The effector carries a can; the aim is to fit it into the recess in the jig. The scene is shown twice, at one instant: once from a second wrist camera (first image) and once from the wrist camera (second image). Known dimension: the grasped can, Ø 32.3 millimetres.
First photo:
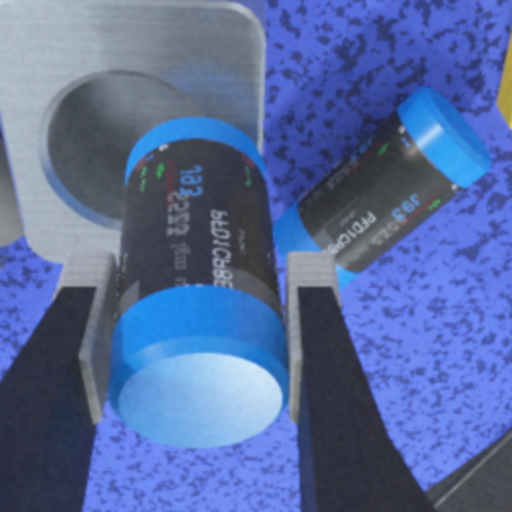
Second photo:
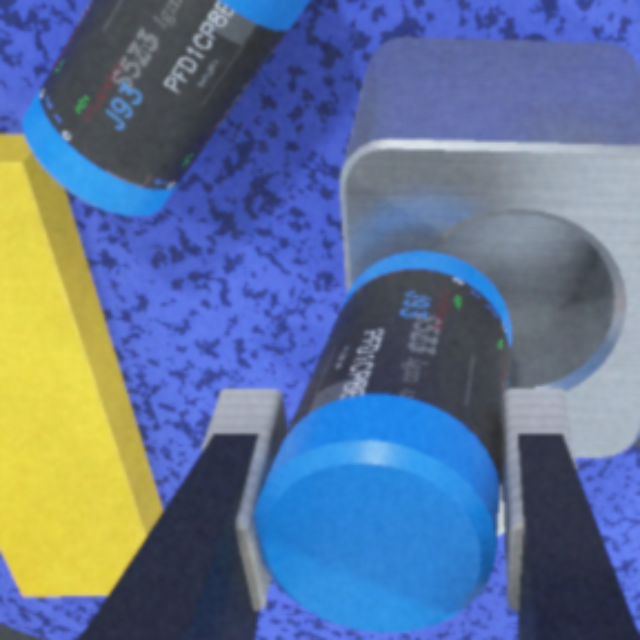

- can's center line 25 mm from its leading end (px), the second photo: (410, 394)

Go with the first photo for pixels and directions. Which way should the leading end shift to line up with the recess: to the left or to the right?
left

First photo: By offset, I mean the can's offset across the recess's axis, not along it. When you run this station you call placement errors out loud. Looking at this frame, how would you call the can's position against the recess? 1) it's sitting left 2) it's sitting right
2
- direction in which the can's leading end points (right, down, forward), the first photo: [-0.07, -0.73, 0.68]
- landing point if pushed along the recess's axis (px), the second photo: (427, 312)

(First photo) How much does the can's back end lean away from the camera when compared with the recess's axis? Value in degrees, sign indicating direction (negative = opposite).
5.5
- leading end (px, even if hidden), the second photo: (426, 328)
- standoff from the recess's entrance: 0.0058 m
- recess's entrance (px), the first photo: (129, 158)
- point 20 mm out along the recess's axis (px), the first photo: (116, 203)
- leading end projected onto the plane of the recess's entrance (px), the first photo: (197, 159)

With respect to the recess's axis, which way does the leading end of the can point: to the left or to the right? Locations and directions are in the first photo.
left

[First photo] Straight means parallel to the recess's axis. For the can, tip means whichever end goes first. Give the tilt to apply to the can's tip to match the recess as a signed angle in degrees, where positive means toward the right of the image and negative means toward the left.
+5.6°
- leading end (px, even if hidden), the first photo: (196, 171)
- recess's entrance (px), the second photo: (513, 314)
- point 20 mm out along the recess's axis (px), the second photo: (517, 374)
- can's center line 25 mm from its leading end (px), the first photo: (197, 243)
